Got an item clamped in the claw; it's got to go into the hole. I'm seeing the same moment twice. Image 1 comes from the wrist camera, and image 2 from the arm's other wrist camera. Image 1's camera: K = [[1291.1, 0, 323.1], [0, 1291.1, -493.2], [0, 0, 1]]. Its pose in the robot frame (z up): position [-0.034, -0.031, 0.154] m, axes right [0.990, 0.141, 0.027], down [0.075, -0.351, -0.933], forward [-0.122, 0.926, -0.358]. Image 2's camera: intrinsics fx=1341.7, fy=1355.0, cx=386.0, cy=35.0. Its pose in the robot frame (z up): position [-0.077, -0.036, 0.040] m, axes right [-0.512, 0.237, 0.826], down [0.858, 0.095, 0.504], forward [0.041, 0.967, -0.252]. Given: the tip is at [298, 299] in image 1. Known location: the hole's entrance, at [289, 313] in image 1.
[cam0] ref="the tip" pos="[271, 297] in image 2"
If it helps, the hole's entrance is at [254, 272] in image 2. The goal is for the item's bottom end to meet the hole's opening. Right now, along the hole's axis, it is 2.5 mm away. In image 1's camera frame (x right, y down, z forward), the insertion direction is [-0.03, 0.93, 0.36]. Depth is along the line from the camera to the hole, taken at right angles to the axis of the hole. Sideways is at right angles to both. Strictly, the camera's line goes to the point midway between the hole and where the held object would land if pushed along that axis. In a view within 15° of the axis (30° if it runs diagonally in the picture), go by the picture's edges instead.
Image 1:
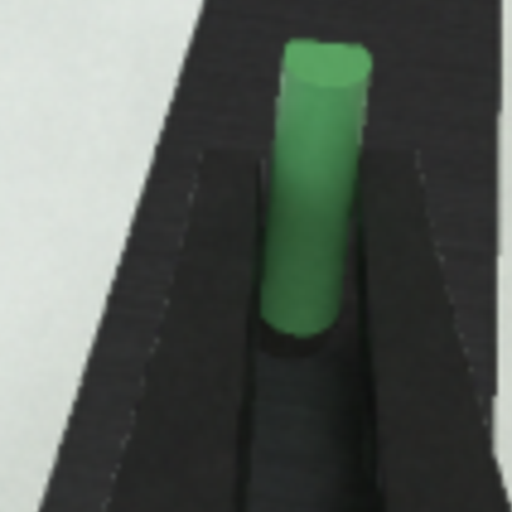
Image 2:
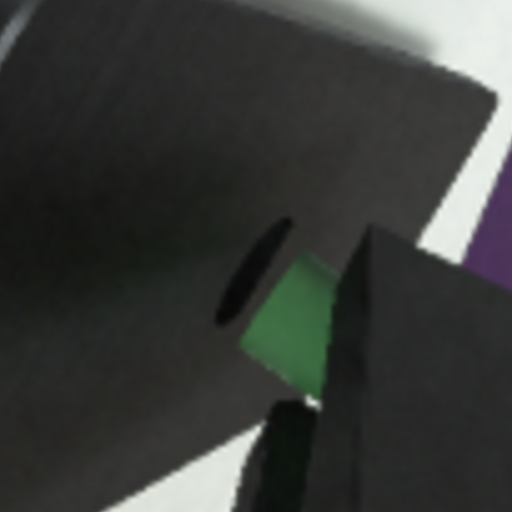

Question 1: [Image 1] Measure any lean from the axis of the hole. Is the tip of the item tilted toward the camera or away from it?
toward
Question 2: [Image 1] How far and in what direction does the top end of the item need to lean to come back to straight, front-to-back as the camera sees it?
9° toward the camera
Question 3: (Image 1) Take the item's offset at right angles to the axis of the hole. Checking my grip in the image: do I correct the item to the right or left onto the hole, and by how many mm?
Left, 1 mm
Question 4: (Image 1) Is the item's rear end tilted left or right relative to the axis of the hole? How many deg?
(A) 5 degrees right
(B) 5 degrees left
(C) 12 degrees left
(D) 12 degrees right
A
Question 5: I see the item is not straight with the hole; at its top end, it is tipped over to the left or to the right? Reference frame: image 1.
It is tipped to the right.
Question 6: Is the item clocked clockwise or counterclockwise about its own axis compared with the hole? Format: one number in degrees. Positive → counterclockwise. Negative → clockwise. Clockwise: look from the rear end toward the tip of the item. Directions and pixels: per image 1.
+9
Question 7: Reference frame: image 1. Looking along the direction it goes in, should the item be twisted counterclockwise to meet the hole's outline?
No.
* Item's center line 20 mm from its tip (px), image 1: [316, 150]
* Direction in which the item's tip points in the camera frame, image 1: [-0.11, 0.97, 0.21]
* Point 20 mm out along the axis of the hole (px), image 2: [448, 406]
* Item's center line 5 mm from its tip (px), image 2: [319, 331]
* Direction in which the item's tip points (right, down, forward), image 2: [-0.82, -0.56, 0.09]
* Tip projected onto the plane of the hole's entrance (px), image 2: [248, 281]
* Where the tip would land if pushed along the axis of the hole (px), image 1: [298, 314]
